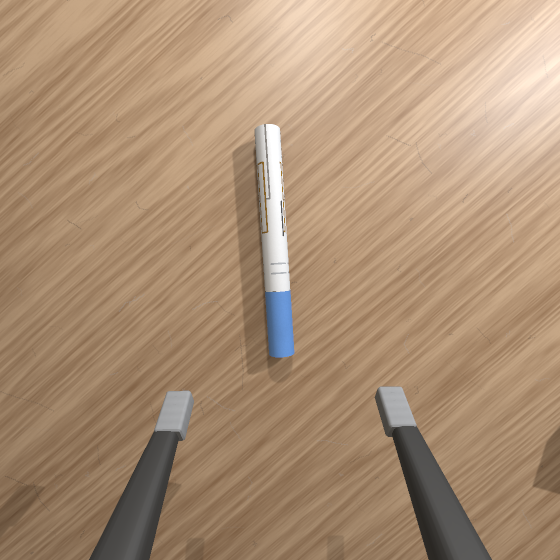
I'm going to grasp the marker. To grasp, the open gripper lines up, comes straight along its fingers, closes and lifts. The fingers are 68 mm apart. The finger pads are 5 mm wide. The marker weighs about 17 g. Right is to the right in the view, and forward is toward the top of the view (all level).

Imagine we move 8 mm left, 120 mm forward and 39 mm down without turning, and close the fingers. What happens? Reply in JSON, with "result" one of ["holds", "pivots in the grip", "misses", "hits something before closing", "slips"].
{"result": "misses"}

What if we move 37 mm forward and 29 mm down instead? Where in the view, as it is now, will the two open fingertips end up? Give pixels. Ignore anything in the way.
[211, 290] and [356, 287]

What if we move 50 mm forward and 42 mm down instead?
[216, 263] and [350, 260]

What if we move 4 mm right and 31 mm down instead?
[221, 368] and [364, 365]

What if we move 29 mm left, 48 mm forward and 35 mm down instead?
[153, 267] and [292, 264]

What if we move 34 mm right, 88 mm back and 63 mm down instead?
[283, 495] and [397, 493]

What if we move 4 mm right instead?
[202, 395] and [385, 392]

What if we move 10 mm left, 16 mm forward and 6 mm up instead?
[157, 356] and [352, 352]

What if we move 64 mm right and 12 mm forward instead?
[364, 365] and [549, 361]
